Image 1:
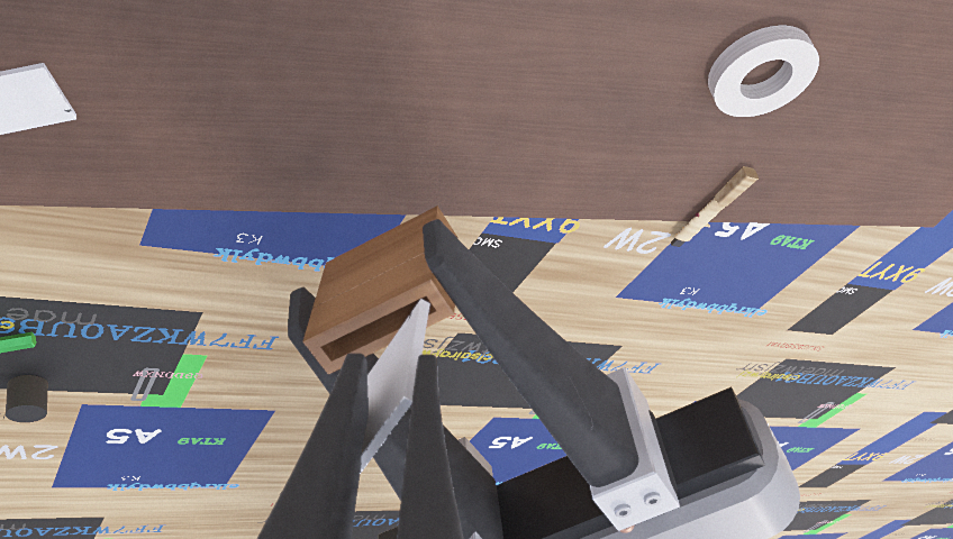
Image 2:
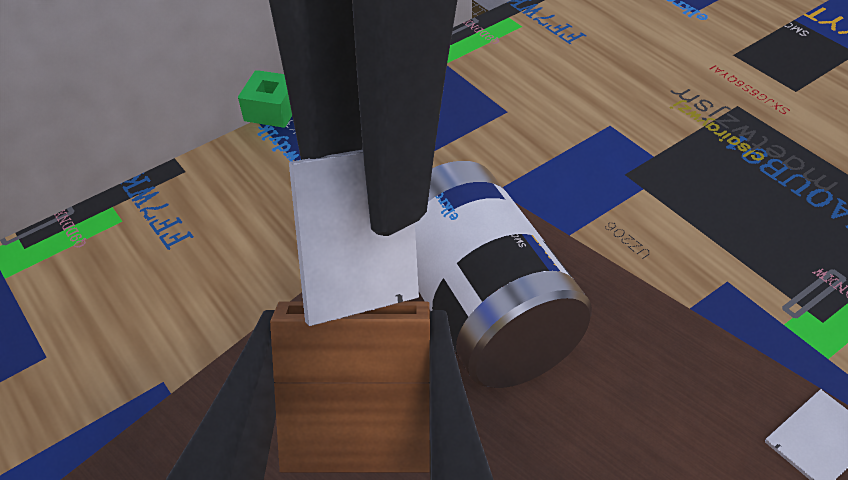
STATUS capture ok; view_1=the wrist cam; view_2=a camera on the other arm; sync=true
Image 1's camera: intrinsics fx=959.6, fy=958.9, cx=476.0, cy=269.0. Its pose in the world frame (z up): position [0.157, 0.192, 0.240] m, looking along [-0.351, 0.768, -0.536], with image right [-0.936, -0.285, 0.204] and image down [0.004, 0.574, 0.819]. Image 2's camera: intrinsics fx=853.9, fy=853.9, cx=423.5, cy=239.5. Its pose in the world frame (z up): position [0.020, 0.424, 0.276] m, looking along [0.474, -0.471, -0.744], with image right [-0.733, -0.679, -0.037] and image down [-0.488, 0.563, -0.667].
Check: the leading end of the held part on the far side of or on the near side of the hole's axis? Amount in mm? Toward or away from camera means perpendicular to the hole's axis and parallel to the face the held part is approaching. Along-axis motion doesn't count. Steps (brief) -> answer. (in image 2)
Image 2: leading end at (363, 310), hole at (351, 309)
Image 1: leading end at (397, 340), hole at (377, 329)
Let g be the gap along the axis, d the offset away from image 2's camera, and s the offset to the right in image 2
s ≈ 2.4 mm
In image 2 it looks -0.2 mm out along the axis: 0.92 g + 0.39 d = -0.2
In image 1 it looks 1.7 mm out along the axis: 0.55 g - 0.59 d - 0.59 s = 1.7
Solving: g = 1.4 mm, d = -3.9 mm
Answer: Near side, 3.9 mm
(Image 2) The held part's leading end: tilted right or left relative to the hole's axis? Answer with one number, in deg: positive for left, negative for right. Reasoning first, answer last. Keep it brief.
Leading end at (363, 310)
30 mm back along its center line: (352, 163)
If it were straight, that would be at (360, 162)
The difference has a component of 7.9 px left
At about 5.36 px/mm, that's 7.9 / 5.36 = 1.5 mm
Its tail end leans asin(1.5 / 30) = 3° that way, so its leading end points right
Answer: -3
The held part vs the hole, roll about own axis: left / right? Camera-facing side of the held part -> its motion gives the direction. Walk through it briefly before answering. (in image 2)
Across its leading end, its midline runs from (307, 325) to (416, 296)
Matched to the hole, that would run from (303, 313) to (424, 307)
So it's rolled about 29° right
Answer: Right
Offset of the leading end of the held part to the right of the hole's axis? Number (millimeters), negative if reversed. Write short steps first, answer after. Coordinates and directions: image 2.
Leading end at (363, 310), hole at (351, 309)
Gap along the axis ≈ 1.5 mm
Pushed straight in, it lands at (363, 317)
Its miss has a component of 11.7 px right
Scale that way ≈ 4.99 px/mm
Offset = 11.7 / 4.99 = 2.3 mm
Answer: 2.3
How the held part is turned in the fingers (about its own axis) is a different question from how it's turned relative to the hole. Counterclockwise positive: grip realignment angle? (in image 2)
+30°
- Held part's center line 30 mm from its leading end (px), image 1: (378, 435)
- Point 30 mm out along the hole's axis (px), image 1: (362, 419)
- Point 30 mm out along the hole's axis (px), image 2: (347, 165)
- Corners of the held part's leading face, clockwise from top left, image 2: (305, 323), (413, 294), (418, 298), (309, 326)
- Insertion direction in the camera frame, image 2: [0.00, 0.95, 0.32]
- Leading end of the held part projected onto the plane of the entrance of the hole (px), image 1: (397, 336)
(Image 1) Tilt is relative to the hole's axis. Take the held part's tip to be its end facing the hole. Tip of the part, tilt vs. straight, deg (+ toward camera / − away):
2°
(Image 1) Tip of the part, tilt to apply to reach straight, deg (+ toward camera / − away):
-2°
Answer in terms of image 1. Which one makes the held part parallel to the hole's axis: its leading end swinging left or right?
Left
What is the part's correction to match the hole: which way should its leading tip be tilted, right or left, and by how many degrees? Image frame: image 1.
Left, 2 degrees
